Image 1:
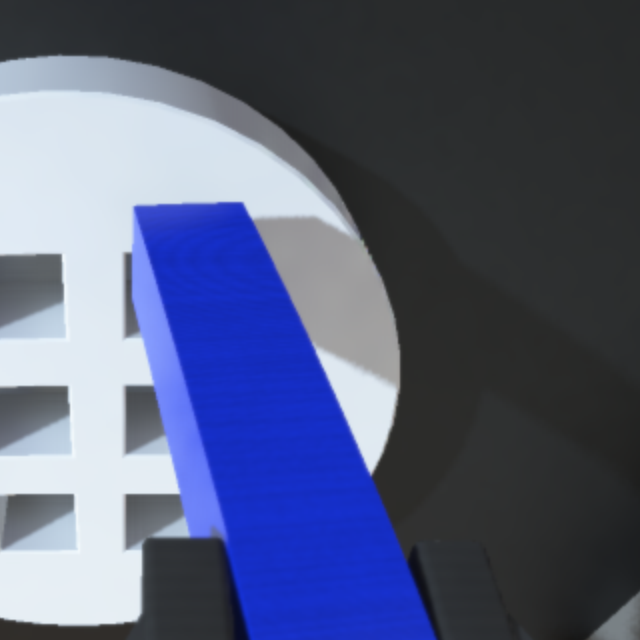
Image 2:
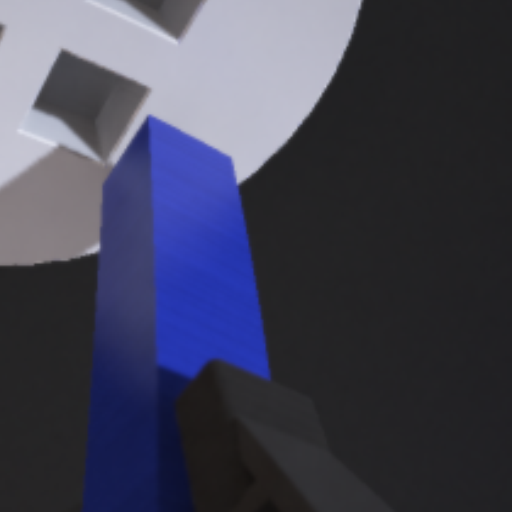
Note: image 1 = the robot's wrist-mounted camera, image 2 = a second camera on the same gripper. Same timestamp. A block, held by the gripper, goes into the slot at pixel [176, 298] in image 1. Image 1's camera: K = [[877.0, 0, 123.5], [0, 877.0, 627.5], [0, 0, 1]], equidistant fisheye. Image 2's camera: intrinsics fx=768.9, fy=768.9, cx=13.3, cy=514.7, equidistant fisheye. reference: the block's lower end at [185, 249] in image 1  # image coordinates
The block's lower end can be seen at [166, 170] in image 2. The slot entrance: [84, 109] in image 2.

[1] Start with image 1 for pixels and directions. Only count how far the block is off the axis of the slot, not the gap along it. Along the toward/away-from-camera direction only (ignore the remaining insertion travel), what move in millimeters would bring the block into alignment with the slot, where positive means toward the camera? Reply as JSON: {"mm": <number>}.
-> {"mm": -13}
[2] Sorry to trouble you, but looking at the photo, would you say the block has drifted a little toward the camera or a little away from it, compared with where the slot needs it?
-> toward
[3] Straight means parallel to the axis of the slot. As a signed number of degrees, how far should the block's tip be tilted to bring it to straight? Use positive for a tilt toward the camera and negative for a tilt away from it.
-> -4.7°
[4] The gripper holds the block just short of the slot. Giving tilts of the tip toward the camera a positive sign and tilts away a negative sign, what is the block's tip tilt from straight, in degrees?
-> +4.7°
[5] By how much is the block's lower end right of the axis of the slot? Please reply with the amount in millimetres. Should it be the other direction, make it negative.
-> 2
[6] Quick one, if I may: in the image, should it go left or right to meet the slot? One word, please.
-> left
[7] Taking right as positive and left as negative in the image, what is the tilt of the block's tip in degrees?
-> -6.9°
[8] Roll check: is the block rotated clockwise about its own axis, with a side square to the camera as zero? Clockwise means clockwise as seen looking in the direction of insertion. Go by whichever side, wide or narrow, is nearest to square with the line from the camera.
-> Yes
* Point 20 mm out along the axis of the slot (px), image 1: [183, 373]
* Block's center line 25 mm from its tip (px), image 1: [226, 363]
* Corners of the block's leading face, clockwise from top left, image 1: [132, 205], [243, 201], [234, 290], [131, 296]
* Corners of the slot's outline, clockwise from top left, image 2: [61, 50], [148, 90], [104, 164], [20, 130]
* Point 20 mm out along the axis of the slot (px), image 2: [95, 162]
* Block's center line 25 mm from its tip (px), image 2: [173, 270]
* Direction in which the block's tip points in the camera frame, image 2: [0.11, -0.83, 0.54]
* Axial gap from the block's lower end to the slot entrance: 10 mm
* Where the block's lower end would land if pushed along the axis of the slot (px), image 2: [157, 144]
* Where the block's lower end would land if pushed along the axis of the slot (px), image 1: [182, 219]
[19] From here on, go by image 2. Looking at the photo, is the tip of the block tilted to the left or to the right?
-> To the right.
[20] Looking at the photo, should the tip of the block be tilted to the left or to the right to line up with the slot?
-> To the left.
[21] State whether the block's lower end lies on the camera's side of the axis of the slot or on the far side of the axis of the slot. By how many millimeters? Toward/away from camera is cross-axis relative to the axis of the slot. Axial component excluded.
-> 9 mm to the far side
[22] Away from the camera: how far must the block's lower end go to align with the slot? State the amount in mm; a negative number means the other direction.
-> -9
